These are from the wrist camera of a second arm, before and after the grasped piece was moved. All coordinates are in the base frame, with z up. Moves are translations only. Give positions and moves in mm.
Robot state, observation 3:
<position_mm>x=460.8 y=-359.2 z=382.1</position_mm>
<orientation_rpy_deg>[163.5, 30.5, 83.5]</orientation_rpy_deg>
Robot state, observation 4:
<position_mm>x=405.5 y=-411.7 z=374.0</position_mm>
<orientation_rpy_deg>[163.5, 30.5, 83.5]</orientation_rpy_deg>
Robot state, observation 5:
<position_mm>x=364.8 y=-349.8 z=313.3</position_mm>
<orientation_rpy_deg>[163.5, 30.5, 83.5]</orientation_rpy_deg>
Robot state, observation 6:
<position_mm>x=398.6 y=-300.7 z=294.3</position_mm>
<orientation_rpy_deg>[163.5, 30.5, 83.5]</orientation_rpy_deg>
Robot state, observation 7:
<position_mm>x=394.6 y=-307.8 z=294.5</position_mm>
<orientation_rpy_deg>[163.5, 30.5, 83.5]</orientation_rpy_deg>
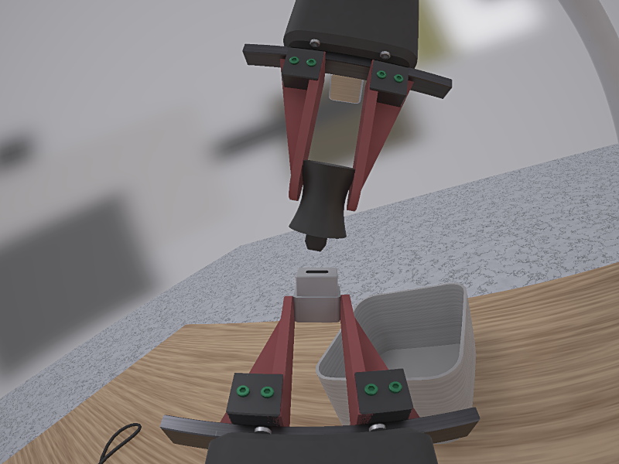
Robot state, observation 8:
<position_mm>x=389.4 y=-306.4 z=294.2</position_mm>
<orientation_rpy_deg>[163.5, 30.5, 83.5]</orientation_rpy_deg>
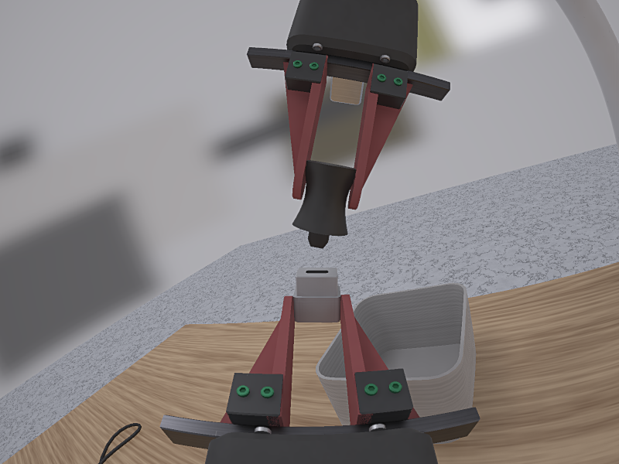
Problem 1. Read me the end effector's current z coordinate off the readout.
294.2

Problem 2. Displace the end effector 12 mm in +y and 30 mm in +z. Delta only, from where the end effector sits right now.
x=0.0 y=12.0 z=30.0
